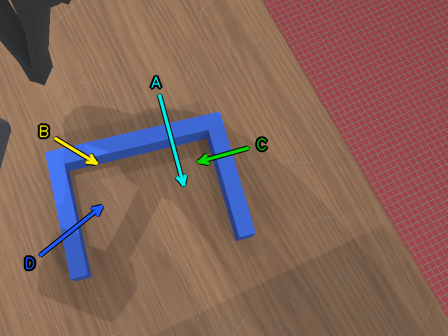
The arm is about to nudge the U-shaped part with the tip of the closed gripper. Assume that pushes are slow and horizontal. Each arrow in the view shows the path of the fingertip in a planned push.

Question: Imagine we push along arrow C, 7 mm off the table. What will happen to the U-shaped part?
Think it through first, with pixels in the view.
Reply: The push goes from [247, 148] to [199, 161].
In the view, it goes mostly left.
The center of mass is at [144, 175].
The push's line passes through the center of mass.
Pushing left, through the center of mass, slides it with almost no turn.
Answer: It slides along with almost no turn.
